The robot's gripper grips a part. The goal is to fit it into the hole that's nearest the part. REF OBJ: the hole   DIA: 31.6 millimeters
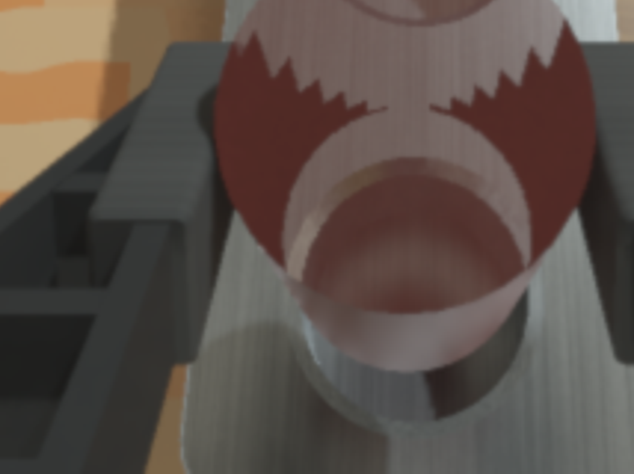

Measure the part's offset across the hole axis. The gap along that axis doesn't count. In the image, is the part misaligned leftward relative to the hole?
Yes

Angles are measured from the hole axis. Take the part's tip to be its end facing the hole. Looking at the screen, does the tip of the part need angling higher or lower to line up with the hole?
Lower

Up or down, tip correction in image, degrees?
Down 2.6°

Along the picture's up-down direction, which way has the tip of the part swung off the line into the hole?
Upward

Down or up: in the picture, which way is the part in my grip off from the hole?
up
